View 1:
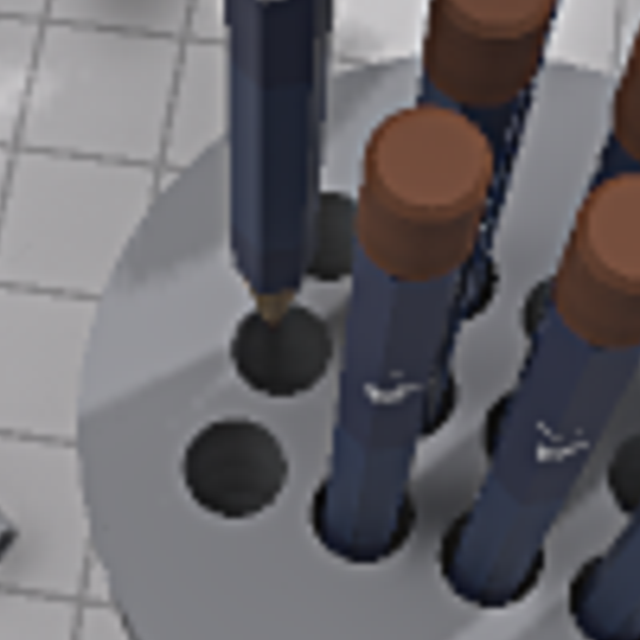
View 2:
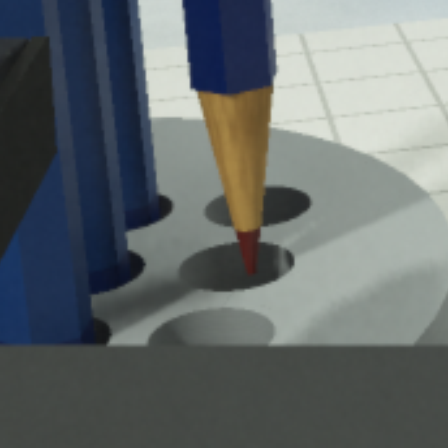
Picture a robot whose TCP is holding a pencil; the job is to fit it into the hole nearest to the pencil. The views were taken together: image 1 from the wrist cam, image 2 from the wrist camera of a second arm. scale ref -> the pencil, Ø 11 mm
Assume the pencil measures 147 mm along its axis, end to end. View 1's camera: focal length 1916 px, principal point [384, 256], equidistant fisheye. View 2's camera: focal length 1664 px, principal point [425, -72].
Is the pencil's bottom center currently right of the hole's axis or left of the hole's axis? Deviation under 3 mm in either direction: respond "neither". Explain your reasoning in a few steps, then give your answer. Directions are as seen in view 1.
Bottom at [272, 327], hole at [281, 348]
Gap along the axis ≈ 0.2 mm
Pushed straight in, it lands at [272, 327]
Its miss has a component of 9.3 px left
Scale that way ≈ 7.06 px/mm
Offset = 9.3 / 7.06 = 1.3 mm
So: neither
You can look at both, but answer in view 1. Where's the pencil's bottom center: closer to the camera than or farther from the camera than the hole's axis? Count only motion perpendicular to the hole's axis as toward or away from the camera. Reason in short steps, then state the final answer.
View 1: bottom at [272, 327], hole at [281, 348]
View 2: bottom at [251, 272], hole at [236, 265]
Let g be the gap along the axis, d the offset away from view 1's camera, and s the offset to the right in view 1
s ≈ -1.3 mm
In view 1 it looks 3.0 mm out along the axis: 0.35 g + 0.94 d + 0.01 s = 3.0
In view 2 it looks -1.1 mm out along the axis: 0.91 g - 0.4 d - 0.06 s = -1.1
Solving: g = 0.1 mm, d = 3.2 mm
So: farther
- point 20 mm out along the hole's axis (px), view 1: [283, 295]
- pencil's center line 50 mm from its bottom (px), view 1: [275, 174]
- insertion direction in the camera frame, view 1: [-0.06, 0.39, 0.92]
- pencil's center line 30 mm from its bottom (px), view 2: [230, 36]
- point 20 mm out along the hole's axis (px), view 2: [222, 112]
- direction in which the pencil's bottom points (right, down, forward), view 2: [0.06, 0.97, 0.23]
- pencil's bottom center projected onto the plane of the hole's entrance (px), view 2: [251, 274]
